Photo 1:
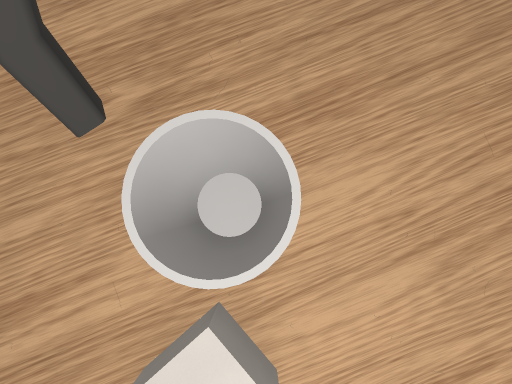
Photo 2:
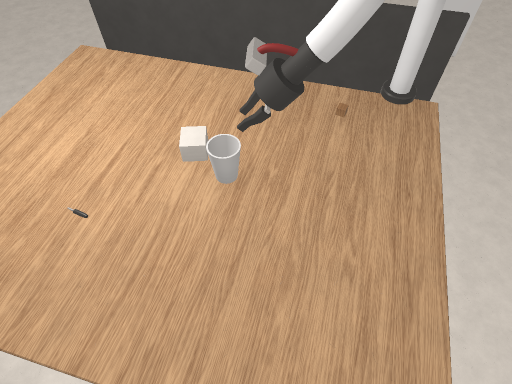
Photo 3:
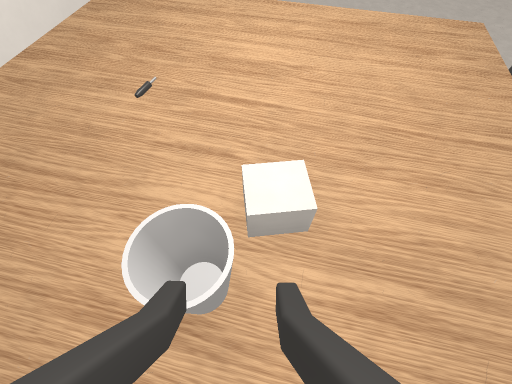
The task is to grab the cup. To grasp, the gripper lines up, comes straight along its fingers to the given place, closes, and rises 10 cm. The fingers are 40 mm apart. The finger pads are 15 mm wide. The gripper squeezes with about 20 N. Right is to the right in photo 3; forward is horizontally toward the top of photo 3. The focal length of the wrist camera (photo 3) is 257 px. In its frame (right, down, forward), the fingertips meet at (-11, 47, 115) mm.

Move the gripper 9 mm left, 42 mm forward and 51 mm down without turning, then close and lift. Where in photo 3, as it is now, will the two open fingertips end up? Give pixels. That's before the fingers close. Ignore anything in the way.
(197, 248) and (254, 249)

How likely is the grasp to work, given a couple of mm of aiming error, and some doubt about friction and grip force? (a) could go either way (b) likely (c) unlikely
b
